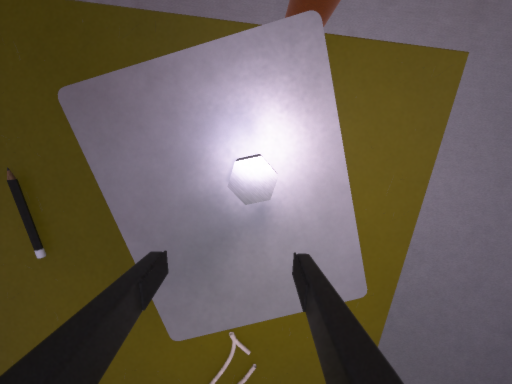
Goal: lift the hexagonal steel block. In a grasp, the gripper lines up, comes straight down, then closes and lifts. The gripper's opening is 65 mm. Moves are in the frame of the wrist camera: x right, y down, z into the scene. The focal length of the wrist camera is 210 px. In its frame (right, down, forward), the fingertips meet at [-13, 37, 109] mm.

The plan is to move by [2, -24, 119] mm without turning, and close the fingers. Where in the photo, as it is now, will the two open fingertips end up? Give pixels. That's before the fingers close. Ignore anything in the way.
[215, 203] and [275, 204]

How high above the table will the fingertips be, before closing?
23 mm

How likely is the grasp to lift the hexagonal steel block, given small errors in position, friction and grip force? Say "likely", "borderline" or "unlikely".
unlikely

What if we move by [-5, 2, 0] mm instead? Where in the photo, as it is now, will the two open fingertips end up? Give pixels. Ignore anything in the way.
[158, 264] and [284, 266]

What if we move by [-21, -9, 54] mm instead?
[170, 226] and [254, 227]
